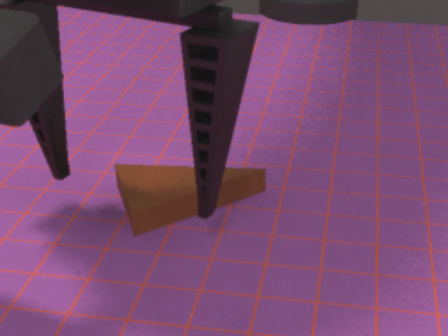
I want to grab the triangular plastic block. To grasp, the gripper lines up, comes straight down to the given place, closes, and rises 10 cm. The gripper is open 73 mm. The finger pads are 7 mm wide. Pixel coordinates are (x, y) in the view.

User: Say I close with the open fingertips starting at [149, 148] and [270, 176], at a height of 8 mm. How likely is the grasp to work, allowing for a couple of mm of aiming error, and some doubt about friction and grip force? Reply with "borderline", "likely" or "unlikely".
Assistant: borderline
